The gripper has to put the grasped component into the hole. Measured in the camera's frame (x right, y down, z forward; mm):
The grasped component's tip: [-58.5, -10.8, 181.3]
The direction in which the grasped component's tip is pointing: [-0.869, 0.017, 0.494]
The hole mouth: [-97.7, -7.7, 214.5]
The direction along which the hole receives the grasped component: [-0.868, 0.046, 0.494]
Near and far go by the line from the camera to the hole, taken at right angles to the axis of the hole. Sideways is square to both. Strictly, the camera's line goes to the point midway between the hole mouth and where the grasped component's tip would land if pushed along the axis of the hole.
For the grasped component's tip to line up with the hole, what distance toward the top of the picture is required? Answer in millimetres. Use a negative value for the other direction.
-2.0
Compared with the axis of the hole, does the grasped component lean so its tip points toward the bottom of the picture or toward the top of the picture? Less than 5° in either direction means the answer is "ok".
ok
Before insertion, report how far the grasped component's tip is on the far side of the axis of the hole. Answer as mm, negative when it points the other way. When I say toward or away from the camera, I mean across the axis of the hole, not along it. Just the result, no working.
-9.3
